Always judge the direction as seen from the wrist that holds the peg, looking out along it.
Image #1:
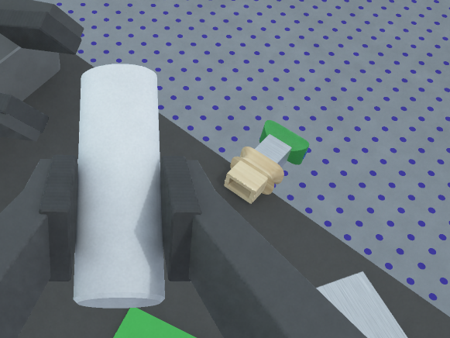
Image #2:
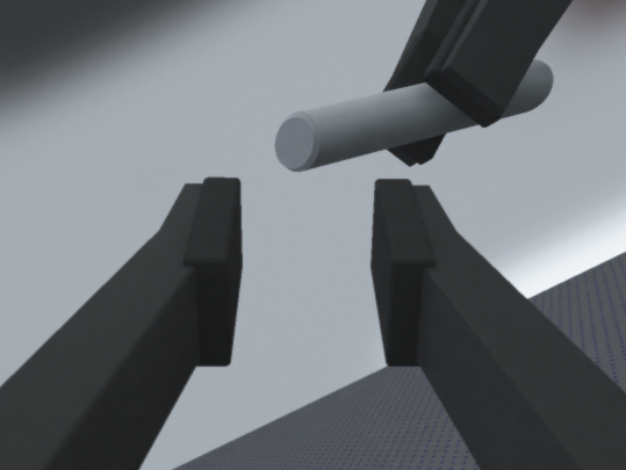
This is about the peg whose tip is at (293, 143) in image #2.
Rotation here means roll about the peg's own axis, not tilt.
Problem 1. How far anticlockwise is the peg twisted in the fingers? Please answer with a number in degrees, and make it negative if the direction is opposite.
+3
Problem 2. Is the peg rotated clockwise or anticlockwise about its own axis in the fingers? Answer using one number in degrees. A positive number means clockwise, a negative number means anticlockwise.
-3
